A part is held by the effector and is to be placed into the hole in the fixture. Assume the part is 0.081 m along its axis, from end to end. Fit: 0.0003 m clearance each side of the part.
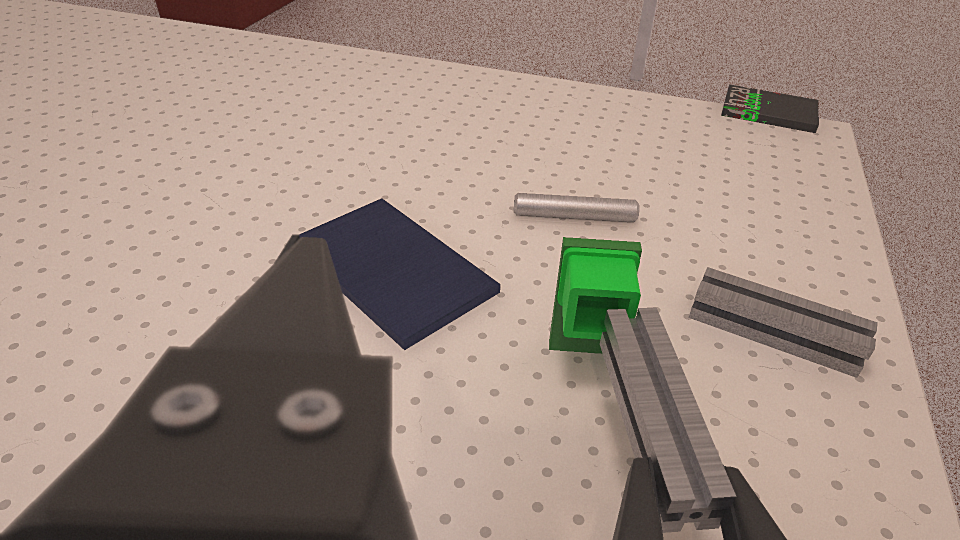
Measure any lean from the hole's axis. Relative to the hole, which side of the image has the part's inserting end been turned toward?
Left
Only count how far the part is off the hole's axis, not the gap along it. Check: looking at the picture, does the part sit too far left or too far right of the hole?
Too far right
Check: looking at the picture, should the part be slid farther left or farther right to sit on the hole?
Farther left
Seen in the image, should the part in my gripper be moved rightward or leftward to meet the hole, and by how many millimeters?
Leftward, 10.1 mm
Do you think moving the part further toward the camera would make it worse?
No
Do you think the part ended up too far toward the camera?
No
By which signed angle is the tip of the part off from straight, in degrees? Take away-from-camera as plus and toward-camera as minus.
-3.5°
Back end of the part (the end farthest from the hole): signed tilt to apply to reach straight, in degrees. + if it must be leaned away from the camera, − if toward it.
-3.5°
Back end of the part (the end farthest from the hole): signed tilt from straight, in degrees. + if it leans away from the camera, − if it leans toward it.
3.5°
